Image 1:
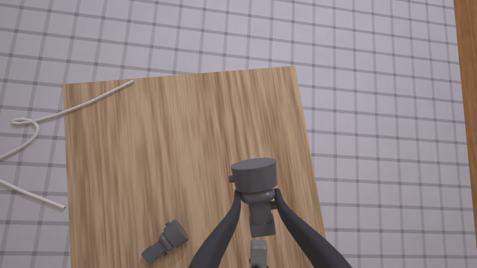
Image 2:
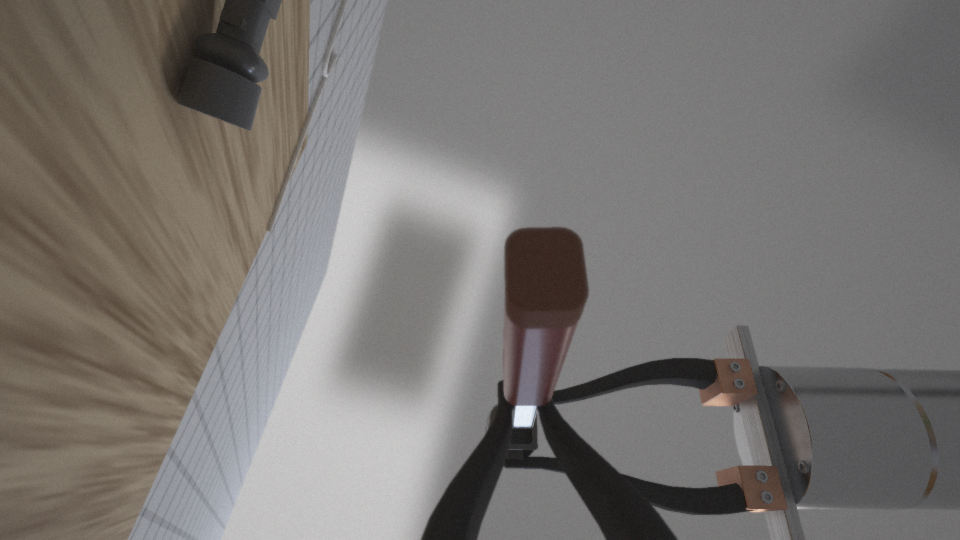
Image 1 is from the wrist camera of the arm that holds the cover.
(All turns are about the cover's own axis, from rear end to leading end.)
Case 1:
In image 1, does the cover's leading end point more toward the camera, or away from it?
away
